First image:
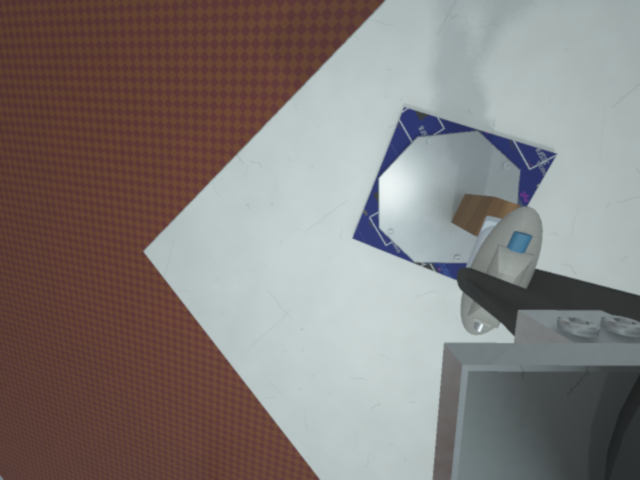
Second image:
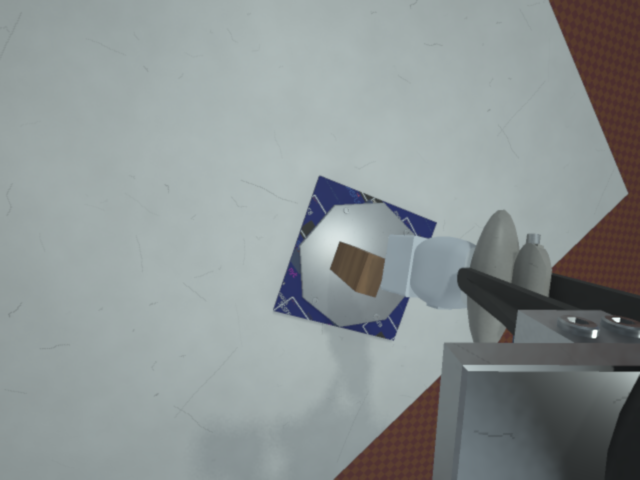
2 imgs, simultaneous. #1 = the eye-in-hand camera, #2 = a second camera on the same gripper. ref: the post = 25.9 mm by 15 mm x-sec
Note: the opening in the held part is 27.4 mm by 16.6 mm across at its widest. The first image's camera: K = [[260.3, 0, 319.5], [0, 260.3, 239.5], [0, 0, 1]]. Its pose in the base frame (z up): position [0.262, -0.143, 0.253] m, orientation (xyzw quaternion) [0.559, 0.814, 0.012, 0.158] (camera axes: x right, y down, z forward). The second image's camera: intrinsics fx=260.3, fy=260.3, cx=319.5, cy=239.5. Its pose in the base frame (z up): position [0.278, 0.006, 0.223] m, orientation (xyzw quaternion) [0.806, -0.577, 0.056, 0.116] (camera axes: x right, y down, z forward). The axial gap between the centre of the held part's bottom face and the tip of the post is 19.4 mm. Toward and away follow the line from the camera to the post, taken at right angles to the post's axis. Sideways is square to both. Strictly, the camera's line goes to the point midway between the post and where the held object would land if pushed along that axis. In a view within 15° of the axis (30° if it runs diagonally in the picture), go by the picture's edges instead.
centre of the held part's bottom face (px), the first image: (495,246)
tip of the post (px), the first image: (496,220)
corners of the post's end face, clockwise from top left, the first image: (494,196), (520,205), (498,244), (473,235)
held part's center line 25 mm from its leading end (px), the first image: (496,258)
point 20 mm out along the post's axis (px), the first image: (511,225)
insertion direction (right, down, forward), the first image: [0.24, -0.20, 0.95]
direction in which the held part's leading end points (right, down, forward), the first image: [0.54, -0.22, 0.81]
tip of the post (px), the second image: (372,275)
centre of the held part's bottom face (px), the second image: (396,263)
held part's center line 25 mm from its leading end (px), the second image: (436,270)
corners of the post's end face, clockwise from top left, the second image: (368,253), (389,260), (375,297), (355,291)
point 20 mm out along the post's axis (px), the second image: (387,285)
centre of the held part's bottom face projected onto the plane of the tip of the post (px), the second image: (381,257)
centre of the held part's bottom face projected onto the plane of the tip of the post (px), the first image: (483,239)

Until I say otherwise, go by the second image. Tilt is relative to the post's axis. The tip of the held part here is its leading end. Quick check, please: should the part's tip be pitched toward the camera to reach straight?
No

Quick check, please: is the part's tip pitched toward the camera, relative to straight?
Yes

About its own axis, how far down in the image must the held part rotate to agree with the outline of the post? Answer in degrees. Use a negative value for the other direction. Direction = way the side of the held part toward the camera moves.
-7.2

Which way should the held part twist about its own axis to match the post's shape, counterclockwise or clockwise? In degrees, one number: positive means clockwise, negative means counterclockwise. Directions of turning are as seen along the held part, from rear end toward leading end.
7.2

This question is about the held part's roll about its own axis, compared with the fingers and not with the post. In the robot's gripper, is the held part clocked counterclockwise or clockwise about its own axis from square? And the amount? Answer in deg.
11.1 degrees clockwise

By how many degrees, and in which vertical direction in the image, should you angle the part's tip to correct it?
11.1° up

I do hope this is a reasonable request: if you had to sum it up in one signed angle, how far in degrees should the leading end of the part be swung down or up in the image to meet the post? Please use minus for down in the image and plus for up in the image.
+11.1°

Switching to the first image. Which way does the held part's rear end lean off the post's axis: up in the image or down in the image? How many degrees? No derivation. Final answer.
9.9 degrees down

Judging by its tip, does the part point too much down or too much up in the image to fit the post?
up
